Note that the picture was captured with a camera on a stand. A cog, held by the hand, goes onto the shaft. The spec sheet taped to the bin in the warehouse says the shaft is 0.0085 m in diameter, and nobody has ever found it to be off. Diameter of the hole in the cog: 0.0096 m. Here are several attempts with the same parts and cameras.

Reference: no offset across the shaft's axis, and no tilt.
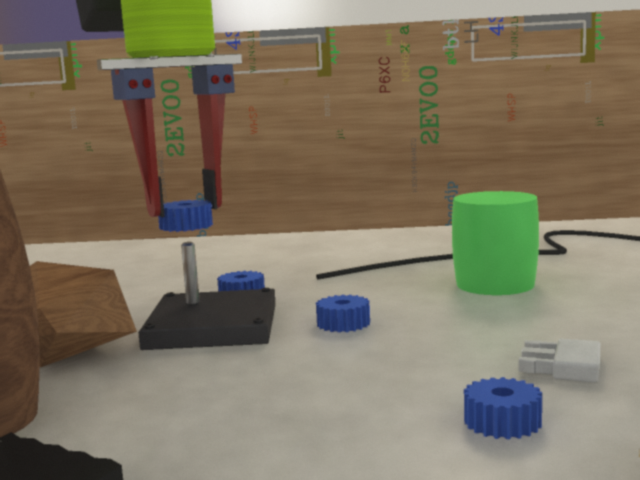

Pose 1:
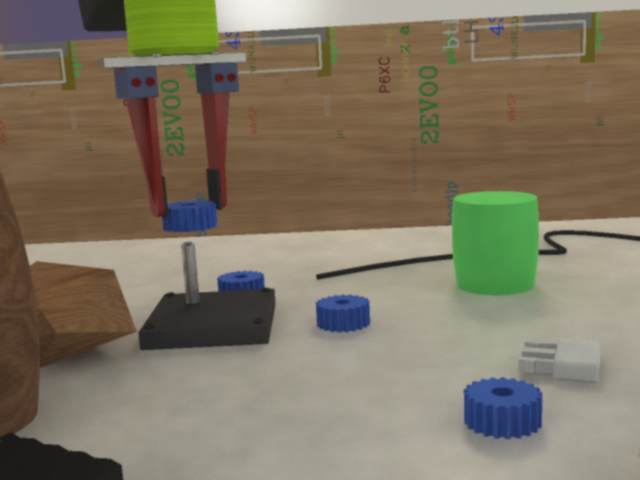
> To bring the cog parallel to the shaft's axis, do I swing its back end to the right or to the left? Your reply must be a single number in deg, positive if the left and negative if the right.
0

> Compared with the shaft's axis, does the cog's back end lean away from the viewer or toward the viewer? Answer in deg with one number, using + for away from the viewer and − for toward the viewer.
0
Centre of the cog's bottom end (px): x=190, y=227
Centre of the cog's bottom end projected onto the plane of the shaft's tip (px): x=192, y=244

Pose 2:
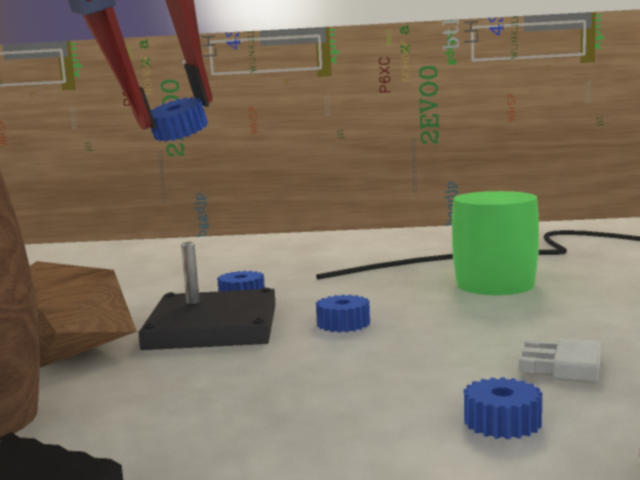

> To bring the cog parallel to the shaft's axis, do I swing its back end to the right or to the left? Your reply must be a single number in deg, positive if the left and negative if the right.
-13

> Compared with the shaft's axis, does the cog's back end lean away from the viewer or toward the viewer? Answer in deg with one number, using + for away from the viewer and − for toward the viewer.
-14
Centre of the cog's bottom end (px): x=181, y=130
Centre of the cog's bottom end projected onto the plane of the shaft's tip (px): x=191, y=246

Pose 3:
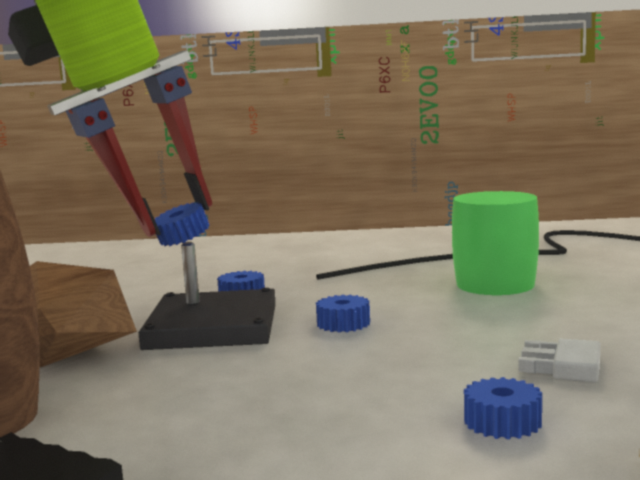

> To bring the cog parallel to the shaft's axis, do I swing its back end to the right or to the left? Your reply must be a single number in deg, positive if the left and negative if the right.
-17

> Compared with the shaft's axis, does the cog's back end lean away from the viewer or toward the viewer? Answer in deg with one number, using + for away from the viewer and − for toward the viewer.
-7
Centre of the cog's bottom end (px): x=184, y=233
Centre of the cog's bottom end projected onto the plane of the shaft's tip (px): x=185, y=242

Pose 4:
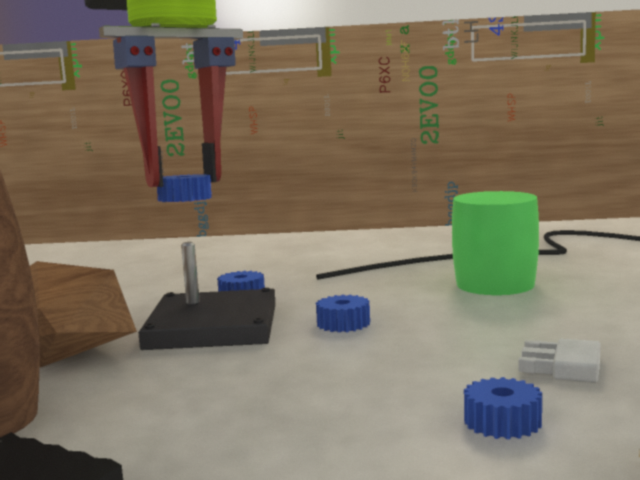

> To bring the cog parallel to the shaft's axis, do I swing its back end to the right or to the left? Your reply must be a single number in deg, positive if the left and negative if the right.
1

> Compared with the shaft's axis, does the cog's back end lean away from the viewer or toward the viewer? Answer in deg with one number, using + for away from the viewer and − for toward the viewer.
3
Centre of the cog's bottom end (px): x=184, y=199
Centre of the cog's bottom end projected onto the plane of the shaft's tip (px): x=188, y=242

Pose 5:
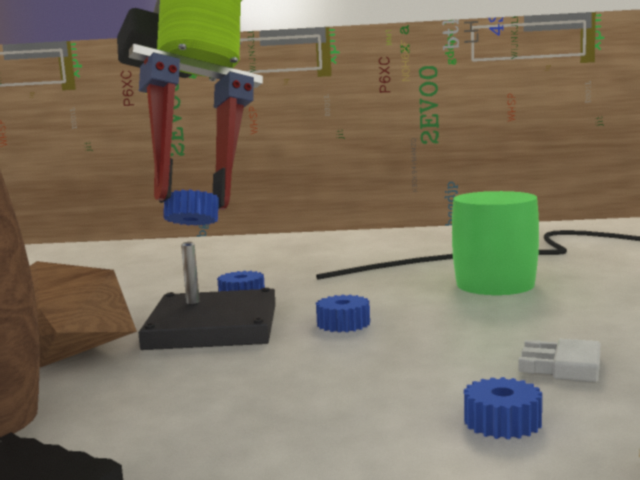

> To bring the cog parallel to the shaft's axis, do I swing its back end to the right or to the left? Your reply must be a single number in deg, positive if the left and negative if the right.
7

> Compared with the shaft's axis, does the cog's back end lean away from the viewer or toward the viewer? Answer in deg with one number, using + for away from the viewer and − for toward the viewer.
24
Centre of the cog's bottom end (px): x=190, y=219
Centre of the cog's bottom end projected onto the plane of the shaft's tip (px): x=192, y=244

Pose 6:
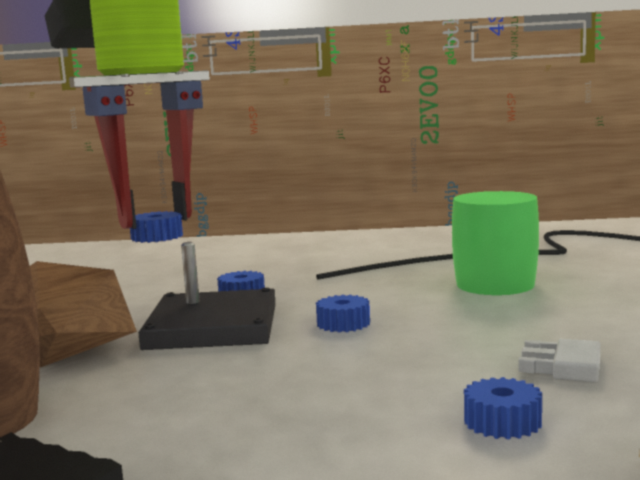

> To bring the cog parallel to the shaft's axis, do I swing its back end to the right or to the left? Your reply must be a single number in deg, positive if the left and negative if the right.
0

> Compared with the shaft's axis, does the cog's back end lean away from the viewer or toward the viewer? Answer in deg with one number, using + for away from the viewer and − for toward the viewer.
0
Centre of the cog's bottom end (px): x=157, y=237
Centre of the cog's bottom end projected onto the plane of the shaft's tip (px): x=157, y=239
